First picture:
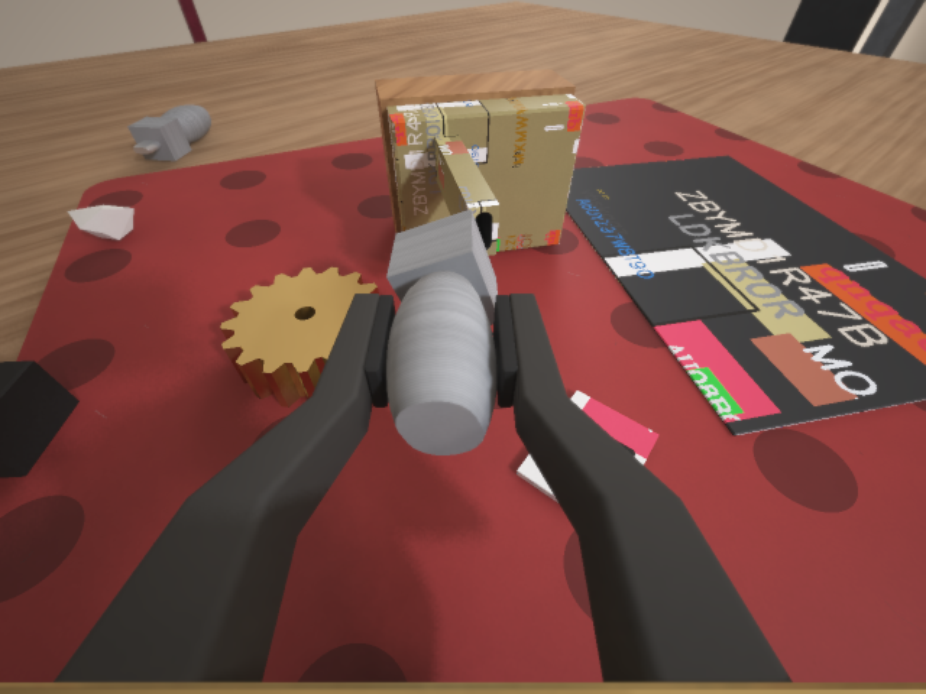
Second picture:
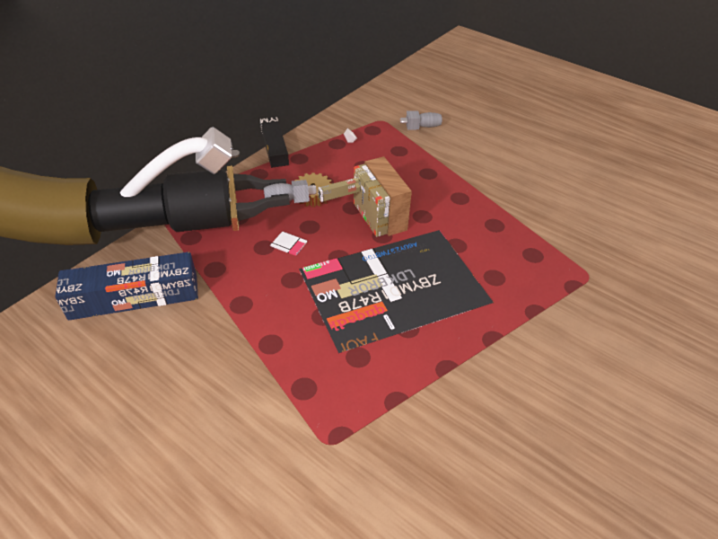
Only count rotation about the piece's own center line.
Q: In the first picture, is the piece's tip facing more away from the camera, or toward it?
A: Away

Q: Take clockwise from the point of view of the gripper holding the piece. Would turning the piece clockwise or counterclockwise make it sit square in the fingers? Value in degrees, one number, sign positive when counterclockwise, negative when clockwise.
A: -19
